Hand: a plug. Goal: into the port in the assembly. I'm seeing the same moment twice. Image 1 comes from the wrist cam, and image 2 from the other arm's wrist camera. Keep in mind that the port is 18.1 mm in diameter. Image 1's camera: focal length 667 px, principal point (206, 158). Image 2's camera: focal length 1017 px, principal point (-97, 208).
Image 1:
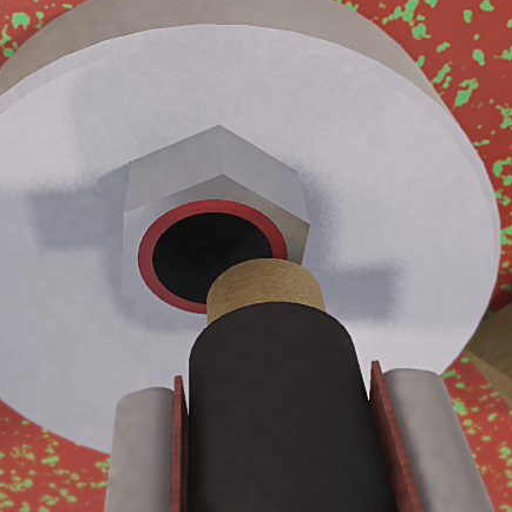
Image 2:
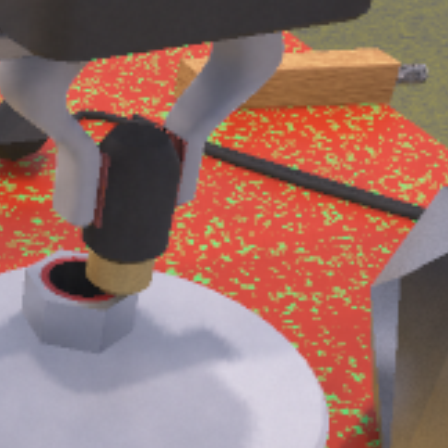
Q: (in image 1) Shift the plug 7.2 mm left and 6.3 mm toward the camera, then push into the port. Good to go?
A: Yes. It's already straight, so go ahead.
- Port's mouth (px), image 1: (212, 260)
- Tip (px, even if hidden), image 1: (262, 290)
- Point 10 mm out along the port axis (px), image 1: (214, 308)
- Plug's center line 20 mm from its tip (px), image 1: (276, 399)
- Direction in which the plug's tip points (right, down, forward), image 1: [-0.02, -0.53, 0.85]
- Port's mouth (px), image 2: (81, 278)
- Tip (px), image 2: (117, 283)
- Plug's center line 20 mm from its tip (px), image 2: (127, 218)
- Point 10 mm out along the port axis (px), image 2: (85, 247)
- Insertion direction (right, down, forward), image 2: [-0.02, 0.87, 0.49]
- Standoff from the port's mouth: 0.6 mm
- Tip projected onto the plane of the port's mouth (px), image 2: (117, 285)
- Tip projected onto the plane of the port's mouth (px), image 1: (262, 287)

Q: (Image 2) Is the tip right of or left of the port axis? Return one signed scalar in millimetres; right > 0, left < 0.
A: 9.6

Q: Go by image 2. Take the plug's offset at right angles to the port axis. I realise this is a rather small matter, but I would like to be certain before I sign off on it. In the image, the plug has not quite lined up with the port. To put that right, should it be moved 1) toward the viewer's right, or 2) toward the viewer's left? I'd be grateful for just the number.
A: 2

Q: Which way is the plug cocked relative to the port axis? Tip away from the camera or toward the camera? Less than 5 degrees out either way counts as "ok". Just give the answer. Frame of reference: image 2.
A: ok
